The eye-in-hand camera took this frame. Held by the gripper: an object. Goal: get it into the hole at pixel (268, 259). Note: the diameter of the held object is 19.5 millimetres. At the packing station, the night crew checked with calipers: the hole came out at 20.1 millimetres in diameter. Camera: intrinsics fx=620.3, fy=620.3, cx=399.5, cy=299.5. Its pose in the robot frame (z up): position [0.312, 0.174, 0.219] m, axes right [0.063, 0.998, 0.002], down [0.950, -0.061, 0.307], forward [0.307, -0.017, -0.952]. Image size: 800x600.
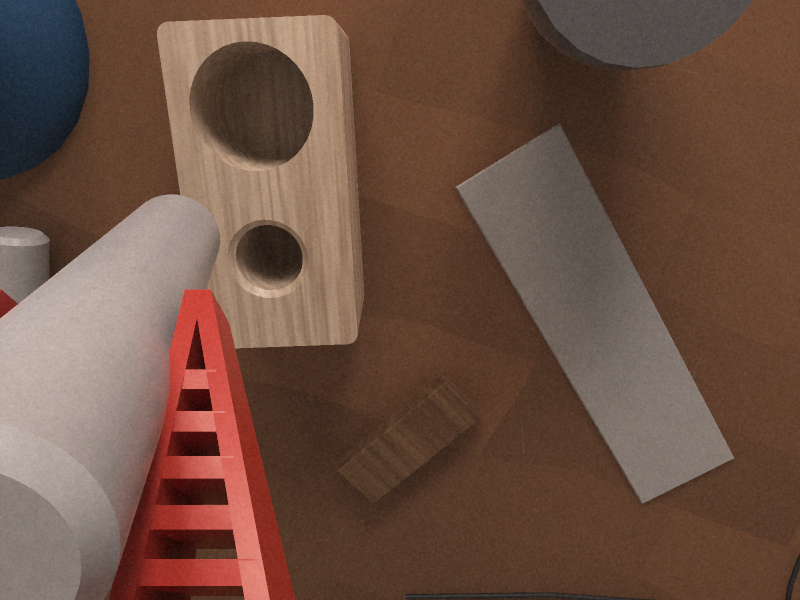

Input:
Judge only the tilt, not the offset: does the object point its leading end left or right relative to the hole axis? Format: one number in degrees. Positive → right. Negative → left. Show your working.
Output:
Leading end at [176, 236]
50 mm back along its center line: [131, 301]
If it were straight, that would be at [62, 306]
The difference has a component of 67.3 px right
At about 6.67 px/mm, that's 67.3 / 6.67 = 10.1 mm
Its back end leans asin(10.1 / 50) = 12° that way, so its leading end points left
Answer: -12
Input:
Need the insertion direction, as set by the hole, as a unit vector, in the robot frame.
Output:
[0.00, 0.00, -1.00]
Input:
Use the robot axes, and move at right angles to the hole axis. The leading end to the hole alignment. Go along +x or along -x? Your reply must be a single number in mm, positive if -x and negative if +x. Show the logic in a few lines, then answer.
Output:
Move right ≈ 11.5 mm, along [0.06, 1.00, 0.00]
Move toward the bottom of the picture ≈ 15.7 mm, along [1.00, -0.06, 0.00]
x: 11.5 × 0.06 + 15.7 × 1.0 = 16.4 mm
Answer: -16.4
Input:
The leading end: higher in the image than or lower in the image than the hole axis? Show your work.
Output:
Leading end at [176, 236], hole at [268, 259]
Gap along the axis ≈ 41.1 mm
Pushed straight in, it lands at [224, 206]
Its miss has a component of 53.1 px toward the top of the picture
Scale that way ≈ 3.37 px/mm
Offset = 53.1 / 3.37 = 15.8 mm
Answer: higher
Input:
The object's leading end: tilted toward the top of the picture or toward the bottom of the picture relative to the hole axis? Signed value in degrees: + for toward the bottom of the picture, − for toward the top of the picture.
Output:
1
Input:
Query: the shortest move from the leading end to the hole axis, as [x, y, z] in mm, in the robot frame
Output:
[16.4, 10.5, 0.0]
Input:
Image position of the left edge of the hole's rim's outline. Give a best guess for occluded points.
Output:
[234, 259]
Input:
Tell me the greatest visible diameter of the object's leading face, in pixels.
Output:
73
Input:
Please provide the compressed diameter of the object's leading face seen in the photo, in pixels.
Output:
66
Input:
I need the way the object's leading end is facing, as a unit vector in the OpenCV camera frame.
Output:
[-0.20, -0.29, 0.93]
